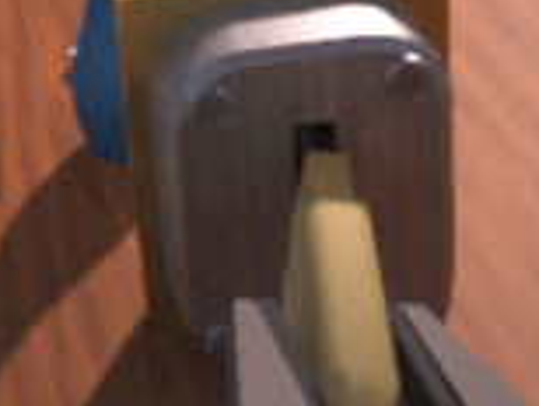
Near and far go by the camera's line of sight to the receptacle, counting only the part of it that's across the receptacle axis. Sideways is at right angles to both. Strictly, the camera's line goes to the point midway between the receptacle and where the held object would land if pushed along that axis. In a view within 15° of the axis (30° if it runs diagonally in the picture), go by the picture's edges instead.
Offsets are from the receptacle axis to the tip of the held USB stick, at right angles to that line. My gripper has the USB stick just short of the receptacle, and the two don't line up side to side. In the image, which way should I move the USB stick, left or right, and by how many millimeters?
Right, 1 mm
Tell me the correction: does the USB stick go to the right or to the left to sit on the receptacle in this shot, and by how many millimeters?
To the right, 1 millimeter
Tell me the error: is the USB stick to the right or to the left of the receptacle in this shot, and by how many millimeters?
To the left, 1 millimeter
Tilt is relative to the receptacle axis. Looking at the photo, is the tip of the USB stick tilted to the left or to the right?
To the right.
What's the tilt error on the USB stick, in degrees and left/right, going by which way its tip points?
7° right
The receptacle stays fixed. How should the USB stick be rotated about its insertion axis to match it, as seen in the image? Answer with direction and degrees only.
counterclockwise 13 degrees
